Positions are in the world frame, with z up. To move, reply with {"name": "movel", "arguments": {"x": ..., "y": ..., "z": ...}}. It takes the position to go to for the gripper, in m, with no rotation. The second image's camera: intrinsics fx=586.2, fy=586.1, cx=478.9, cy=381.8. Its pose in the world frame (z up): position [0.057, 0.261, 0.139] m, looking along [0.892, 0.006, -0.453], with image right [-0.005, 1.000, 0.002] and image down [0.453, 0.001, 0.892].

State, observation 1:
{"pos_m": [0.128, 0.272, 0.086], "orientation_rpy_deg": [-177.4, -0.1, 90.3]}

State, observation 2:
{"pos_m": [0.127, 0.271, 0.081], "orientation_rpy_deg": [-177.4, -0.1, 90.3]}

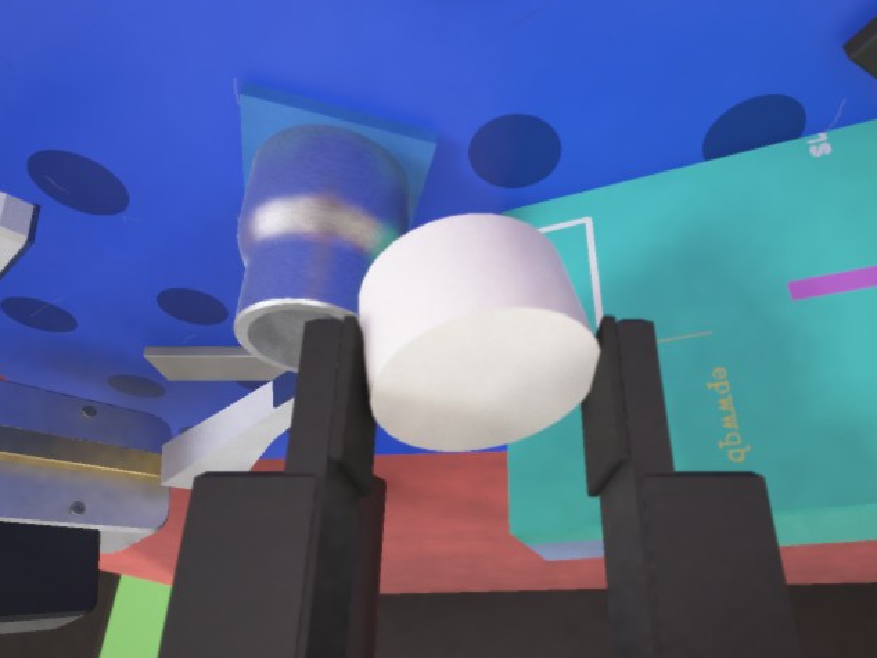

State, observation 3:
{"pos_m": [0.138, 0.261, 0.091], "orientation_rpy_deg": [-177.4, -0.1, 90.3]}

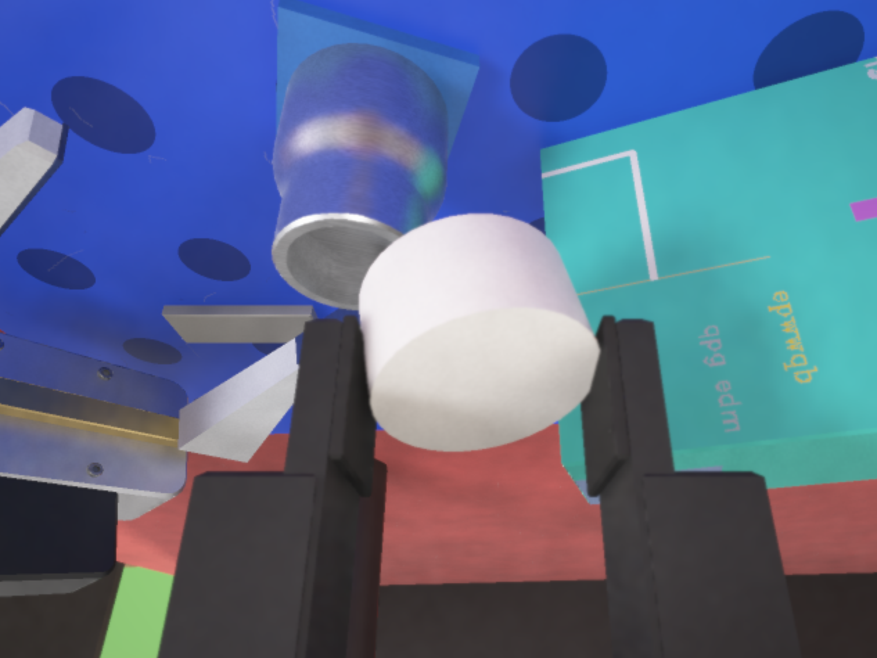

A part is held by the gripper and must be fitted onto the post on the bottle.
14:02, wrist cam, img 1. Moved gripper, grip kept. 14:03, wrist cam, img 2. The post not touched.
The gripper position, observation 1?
[0.128, 0.272, 0.086]

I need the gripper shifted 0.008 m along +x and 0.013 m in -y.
{"name": "movel", "arguments": {"x": 0.146, "y": 0.248, "z": 0.091}}

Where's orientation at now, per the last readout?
[-177.4, -0.1, 90.3]

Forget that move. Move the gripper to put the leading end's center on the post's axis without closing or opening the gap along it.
{"name": "movel", "arguments": {"x": 0.151, "y": 0.238, "z": 0.091}}
